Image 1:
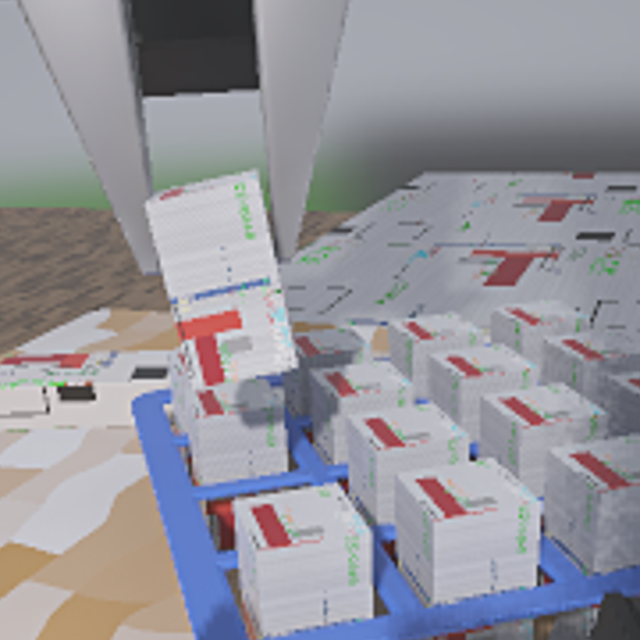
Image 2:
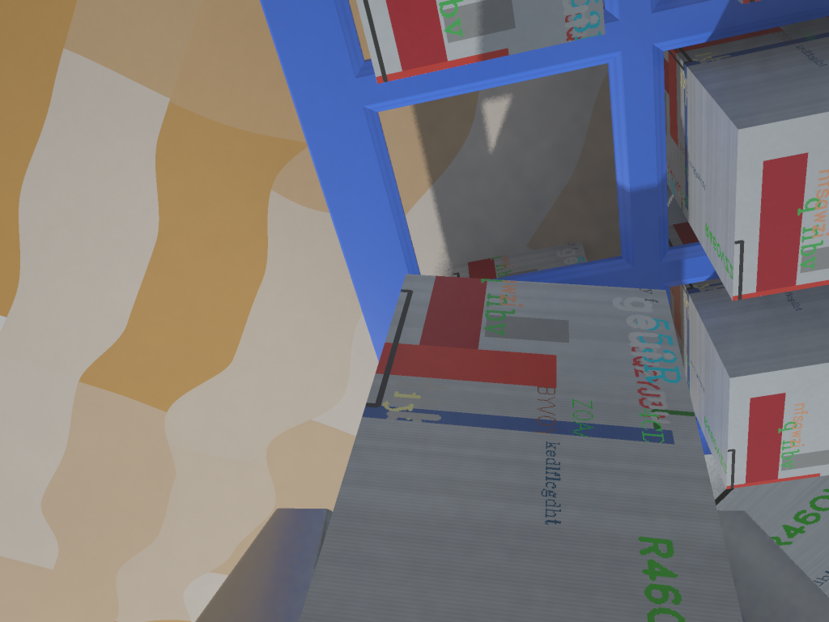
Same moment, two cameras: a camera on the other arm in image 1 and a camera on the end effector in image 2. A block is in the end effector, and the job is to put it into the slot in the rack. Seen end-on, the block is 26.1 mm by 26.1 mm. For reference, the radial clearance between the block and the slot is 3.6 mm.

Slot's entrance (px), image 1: x=265, y=511
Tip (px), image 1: x=245, y=364
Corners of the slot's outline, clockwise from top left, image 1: x=196, y=495, x=308, y=477, x=341, y=528, x=216, y=550
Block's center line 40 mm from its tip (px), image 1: x=208, y=204
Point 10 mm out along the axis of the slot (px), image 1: x=263, y=478
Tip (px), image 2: x=524, y=382
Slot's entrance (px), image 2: x=508, y=192
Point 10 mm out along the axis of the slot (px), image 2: x=515, y=226
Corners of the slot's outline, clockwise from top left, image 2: x=377, y=114, x=610, y=65, x=623, y=261, x=425, y=297
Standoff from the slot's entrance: 43 mm
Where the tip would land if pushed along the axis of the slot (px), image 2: x=493, y=196
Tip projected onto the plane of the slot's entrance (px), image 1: x=257, y=513

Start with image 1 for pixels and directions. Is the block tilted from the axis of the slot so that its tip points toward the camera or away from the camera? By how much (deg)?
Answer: Toward, 4°

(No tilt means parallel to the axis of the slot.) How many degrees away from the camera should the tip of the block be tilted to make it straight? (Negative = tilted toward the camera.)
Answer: 4°

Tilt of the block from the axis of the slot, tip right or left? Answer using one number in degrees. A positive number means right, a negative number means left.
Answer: 8

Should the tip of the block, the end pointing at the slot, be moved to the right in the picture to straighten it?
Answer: No

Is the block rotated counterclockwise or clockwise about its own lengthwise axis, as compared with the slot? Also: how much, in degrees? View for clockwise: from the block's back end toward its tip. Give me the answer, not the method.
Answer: Clockwise, 11°

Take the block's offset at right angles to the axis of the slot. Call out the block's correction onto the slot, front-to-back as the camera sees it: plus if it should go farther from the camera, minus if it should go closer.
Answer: +1 mm

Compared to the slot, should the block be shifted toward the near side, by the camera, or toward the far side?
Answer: Toward the far side, 1 mm.
